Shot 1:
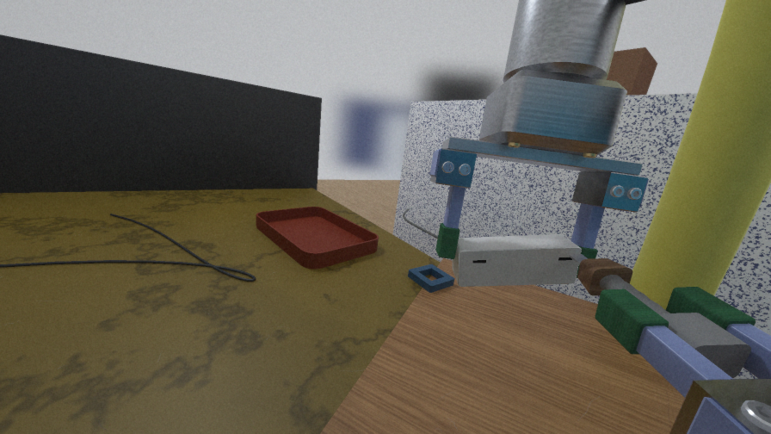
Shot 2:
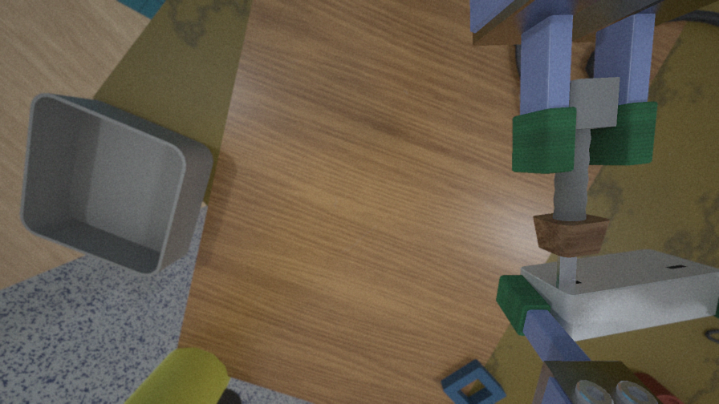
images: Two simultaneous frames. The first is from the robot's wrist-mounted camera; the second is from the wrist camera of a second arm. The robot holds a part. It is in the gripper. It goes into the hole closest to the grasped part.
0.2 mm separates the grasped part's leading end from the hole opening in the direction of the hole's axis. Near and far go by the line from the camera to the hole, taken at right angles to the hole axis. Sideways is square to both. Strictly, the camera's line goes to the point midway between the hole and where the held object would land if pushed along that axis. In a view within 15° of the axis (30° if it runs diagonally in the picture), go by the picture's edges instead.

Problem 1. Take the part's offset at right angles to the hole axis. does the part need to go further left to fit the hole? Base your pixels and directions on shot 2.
no

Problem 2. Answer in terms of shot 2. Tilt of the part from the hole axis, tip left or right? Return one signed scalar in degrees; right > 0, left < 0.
1.3

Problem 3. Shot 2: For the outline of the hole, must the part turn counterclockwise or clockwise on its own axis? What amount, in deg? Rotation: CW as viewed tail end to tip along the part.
0.0°

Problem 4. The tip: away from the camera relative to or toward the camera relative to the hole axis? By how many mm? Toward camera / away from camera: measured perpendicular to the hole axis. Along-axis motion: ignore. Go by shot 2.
4 mm toward

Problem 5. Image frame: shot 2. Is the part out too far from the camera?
No
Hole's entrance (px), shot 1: (565, 258)
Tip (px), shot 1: (575, 255)
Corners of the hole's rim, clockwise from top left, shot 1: (558, 257), (572, 257), (572, 260), (558, 260)
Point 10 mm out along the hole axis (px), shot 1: (578, 269)
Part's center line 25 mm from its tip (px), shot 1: (614, 284)
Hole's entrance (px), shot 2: (571, 283)
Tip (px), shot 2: (565, 287)
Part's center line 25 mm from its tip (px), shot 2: (569, 212)
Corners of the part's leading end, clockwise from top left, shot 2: (556, 288), (572, 285), (575, 286), (558, 289)
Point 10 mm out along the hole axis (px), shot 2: (573, 254)
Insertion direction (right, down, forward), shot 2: [0.07, 0.98, 0.17]
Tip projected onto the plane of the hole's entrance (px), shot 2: (565, 288)
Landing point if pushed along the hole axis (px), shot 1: (574, 254)

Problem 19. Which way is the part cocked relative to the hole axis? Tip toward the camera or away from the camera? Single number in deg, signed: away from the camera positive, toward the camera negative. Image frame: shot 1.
-1.2
